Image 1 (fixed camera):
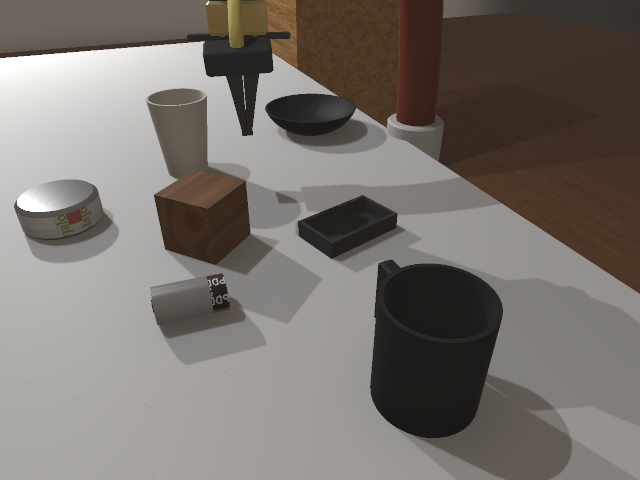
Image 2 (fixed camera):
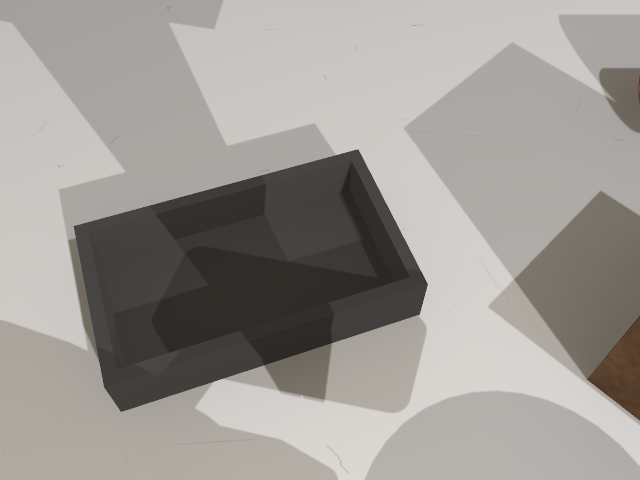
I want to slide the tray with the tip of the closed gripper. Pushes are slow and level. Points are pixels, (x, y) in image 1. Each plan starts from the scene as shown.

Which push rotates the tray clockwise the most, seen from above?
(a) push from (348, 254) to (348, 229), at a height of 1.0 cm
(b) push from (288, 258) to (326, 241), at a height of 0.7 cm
(a)
